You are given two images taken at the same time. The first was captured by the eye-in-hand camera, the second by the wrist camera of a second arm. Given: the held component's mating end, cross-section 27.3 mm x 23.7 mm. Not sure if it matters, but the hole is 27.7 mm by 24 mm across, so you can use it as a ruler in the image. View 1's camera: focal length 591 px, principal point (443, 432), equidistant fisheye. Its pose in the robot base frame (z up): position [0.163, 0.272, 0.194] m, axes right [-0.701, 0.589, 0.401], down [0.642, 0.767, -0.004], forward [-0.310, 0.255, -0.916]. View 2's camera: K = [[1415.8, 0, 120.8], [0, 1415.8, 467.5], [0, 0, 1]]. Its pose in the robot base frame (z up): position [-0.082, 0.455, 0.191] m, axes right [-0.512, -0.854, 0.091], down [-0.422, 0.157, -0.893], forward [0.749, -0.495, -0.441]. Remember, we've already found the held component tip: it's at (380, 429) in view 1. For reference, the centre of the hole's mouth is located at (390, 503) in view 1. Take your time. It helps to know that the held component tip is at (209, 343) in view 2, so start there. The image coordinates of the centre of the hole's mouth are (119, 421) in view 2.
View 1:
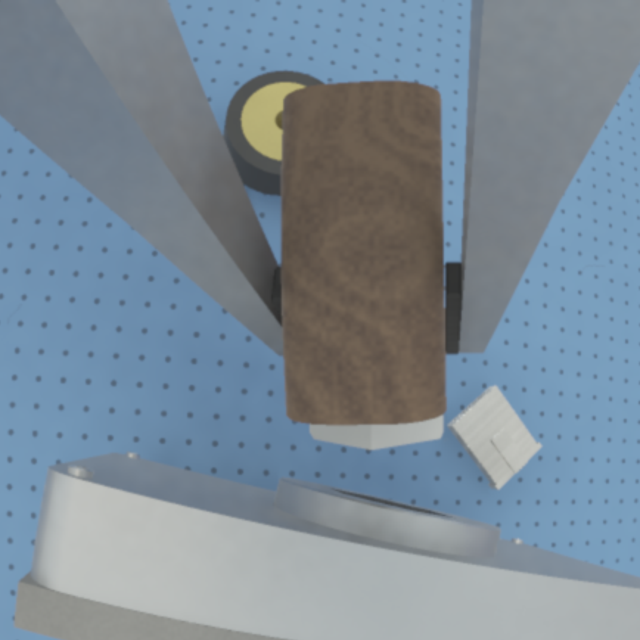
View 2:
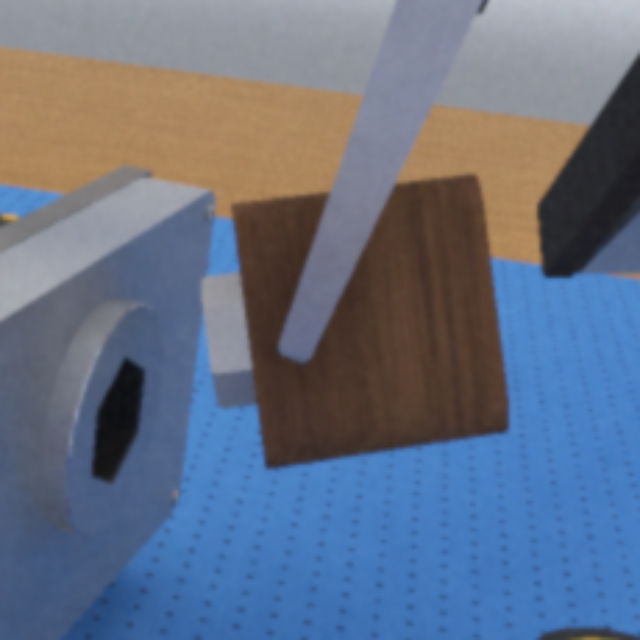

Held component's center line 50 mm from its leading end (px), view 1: (374, 156)
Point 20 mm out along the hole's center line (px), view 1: (411, 414)
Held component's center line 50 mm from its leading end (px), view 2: (456, 309)
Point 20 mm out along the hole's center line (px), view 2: (209, 445)
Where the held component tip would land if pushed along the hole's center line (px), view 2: (147, 329)
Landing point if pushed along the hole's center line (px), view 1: (363, 500)
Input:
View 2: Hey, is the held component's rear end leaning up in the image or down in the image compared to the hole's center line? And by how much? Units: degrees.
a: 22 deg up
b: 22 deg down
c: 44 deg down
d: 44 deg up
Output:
a
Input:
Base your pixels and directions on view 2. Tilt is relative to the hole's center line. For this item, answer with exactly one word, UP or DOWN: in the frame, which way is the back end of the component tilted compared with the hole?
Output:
UP
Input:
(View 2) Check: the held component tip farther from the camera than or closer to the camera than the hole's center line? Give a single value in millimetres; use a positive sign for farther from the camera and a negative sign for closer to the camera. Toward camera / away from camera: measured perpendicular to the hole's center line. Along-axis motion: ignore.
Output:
4
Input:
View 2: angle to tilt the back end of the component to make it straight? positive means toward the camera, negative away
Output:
+13°
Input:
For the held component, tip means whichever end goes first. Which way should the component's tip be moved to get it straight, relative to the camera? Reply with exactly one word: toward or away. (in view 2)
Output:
away
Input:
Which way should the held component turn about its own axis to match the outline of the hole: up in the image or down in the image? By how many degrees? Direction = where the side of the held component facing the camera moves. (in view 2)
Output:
Down, 22 deg
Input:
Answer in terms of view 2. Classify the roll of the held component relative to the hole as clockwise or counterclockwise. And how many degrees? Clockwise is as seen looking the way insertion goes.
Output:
Clockwise, 22 deg
